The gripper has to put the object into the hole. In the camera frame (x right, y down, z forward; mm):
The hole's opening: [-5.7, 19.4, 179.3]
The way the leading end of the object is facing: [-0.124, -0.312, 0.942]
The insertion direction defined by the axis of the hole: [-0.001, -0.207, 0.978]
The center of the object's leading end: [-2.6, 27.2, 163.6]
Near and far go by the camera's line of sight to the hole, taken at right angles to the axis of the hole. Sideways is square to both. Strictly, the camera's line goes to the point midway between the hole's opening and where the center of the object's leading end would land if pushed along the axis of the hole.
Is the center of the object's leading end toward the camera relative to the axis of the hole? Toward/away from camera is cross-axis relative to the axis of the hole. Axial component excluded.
No
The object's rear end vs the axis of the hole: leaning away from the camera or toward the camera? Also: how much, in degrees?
6° away
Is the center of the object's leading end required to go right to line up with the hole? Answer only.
No
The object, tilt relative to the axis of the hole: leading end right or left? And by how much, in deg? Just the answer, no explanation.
7° left
